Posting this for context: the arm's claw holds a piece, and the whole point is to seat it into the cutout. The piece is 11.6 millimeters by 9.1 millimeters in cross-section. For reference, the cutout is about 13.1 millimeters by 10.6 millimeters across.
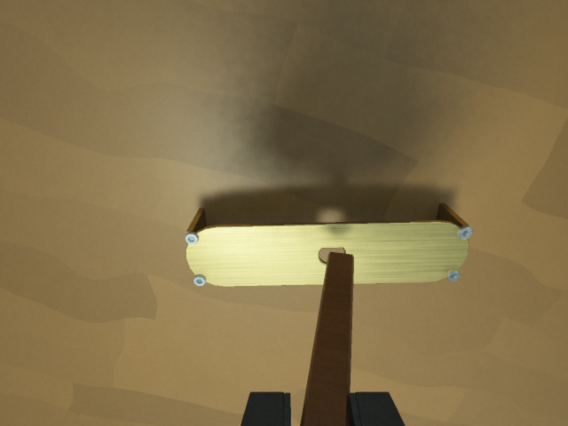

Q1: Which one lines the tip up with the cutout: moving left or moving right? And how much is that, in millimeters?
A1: Left, 3.5 mm

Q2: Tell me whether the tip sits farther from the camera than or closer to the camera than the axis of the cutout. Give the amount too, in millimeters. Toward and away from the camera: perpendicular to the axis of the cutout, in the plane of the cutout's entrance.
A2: Closer, 10.2 mm

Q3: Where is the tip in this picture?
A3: (340, 259)

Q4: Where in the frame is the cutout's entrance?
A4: (332, 255)

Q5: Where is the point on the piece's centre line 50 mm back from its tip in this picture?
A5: (331, 355)

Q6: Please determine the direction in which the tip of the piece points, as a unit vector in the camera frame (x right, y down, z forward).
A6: [0.22, -0.44, 0.87]

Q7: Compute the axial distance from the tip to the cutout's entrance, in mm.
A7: 18.8 mm

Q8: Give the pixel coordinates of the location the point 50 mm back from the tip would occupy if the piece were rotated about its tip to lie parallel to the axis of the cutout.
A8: (368, 358)

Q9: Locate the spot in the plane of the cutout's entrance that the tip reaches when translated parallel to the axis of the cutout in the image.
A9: (334, 237)
